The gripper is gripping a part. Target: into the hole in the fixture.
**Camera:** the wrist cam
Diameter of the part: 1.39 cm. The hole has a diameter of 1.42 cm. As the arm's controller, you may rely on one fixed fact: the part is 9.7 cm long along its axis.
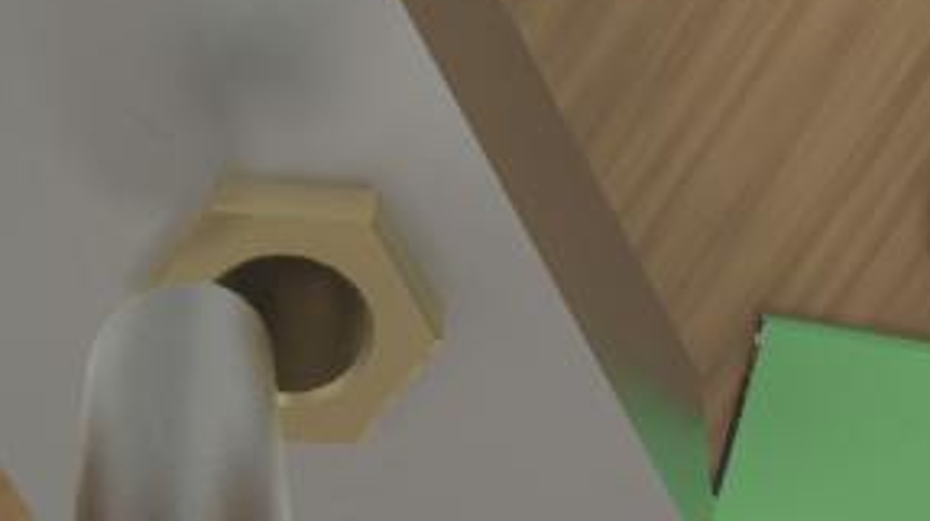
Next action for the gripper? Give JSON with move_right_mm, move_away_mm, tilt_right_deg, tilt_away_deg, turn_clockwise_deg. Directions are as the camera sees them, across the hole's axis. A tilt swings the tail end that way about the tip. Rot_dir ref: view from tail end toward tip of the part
{"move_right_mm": 7.4, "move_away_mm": 8.3, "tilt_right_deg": -8, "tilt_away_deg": 16, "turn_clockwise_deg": 0}
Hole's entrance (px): (284, 330)
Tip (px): (180, 369)
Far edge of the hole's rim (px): (267, 397)
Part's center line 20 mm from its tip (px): (181, 499)
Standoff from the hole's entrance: 17.3 mm
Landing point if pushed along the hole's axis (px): (219, 233)
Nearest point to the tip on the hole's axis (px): (253, 473)
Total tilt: 17 degrees
